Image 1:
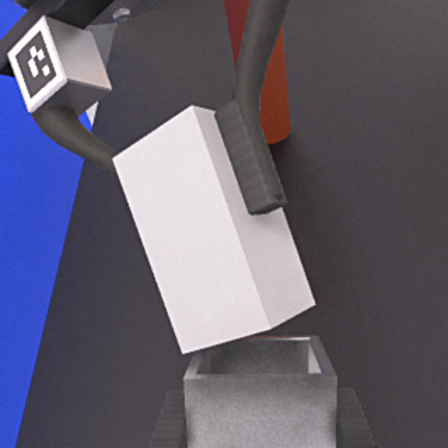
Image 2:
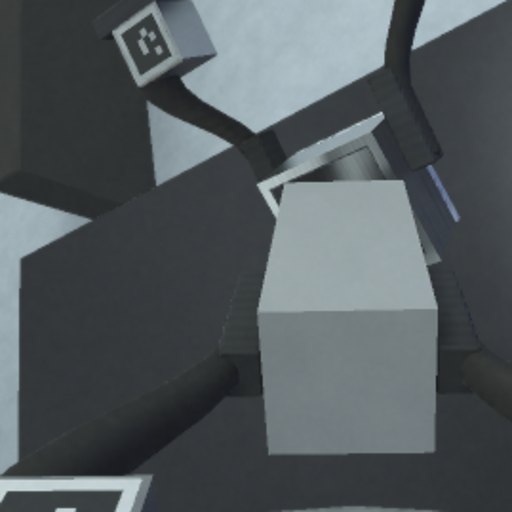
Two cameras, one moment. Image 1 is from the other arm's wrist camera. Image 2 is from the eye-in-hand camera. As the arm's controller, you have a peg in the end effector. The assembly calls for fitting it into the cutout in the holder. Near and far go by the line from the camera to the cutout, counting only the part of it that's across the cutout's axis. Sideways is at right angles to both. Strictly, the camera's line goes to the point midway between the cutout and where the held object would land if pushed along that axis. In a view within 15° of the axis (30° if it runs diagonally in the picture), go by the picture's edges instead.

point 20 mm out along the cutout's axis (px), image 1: (258, 273)
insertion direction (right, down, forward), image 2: [0.37, -0.32, 0.87]
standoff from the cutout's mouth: 6.2 mm
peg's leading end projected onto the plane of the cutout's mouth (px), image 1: (251, 352)
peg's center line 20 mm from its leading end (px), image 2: (346, 282)
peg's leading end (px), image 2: (345, 234)
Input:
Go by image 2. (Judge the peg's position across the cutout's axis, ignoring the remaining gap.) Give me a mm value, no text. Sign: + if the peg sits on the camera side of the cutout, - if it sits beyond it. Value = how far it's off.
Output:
1.2
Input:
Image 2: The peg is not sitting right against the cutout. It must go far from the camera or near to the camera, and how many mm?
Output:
Far from the camera, by 1.2 mm.
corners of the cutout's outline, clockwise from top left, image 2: (271, 190), (366, 148), (424, 253), (326, 286)
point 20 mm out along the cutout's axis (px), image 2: (311, 263)
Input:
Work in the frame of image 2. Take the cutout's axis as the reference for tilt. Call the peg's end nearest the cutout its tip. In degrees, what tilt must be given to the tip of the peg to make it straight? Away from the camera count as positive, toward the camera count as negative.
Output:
-13°
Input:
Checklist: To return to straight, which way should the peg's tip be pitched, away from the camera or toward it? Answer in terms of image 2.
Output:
The tip should be pitched 13° toward the camera.
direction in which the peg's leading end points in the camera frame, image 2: [0.02, -0.32, 0.95]
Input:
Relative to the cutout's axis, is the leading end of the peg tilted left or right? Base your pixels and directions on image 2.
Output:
left
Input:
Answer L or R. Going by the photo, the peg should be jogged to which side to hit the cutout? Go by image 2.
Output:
L
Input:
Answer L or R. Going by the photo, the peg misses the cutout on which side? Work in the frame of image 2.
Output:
R
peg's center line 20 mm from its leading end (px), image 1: (224, 251)
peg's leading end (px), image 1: (251, 328)
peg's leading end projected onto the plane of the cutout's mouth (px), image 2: (354, 222)
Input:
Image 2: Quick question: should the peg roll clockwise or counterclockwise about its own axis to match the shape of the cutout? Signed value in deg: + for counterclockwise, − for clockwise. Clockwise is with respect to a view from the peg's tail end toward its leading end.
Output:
29
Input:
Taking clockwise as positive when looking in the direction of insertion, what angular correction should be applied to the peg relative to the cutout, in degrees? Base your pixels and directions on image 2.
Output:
-29°
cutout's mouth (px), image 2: (345, 221)
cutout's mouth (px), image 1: (259, 353)
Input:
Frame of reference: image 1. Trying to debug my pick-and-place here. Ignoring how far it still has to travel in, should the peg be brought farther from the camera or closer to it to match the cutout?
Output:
Closer
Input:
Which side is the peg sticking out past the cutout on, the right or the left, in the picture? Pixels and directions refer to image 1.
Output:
left
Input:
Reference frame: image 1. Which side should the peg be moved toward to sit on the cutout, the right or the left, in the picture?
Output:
right
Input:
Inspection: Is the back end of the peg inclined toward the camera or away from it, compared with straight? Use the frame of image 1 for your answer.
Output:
The back end is inclined 10° away from the camera.
